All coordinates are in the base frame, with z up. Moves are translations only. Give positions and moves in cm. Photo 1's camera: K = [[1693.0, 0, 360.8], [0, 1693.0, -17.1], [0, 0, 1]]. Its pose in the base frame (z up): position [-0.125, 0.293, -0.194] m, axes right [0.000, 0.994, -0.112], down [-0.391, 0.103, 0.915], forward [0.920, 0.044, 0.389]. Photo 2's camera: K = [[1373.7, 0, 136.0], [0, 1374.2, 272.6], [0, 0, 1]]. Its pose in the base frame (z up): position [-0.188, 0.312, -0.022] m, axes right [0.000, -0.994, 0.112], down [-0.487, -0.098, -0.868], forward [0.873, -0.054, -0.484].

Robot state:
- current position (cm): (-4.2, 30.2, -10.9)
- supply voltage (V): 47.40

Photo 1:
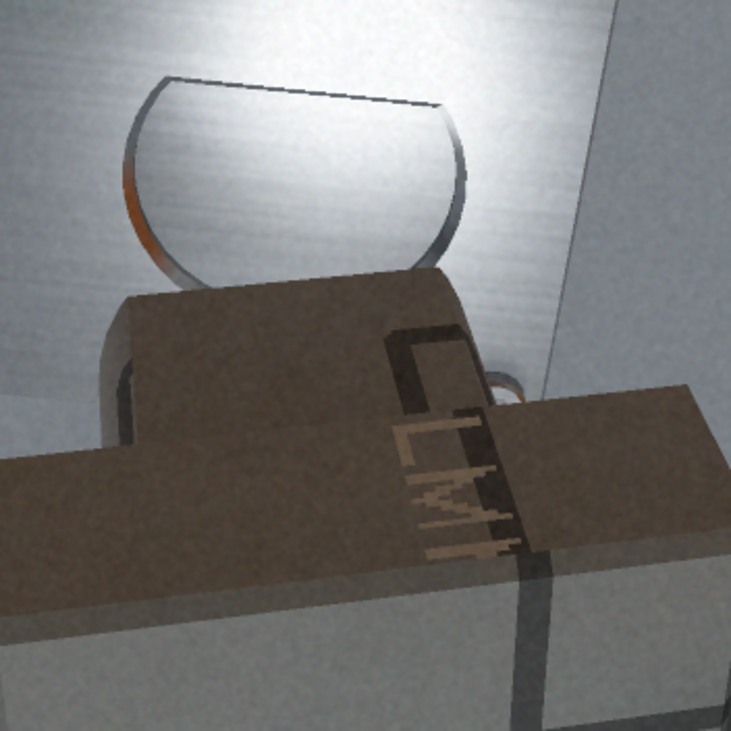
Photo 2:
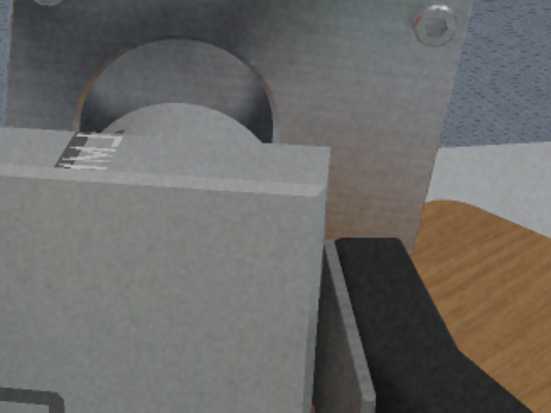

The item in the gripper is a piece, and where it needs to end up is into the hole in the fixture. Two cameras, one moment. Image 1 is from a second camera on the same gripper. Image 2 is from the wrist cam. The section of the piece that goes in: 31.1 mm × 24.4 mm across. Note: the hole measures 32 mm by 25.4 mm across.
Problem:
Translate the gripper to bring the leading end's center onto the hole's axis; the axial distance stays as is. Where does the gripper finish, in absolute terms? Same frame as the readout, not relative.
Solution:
(-4.2, 30.2, -11.0)
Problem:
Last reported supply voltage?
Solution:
47.40 V
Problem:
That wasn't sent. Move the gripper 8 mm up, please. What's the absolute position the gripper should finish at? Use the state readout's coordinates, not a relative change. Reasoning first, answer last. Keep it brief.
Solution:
Now at (-4.2, 30.2, -10.9)
Move by (0.0, 0.0, 0.8)
x: -4.2 + 0.0 = -4.2
y: 30.2 + 0.0 = 30.2
z: -10.9 + 0.8 = -10.1
Answer: (-4.2, 30.2, -10.1)
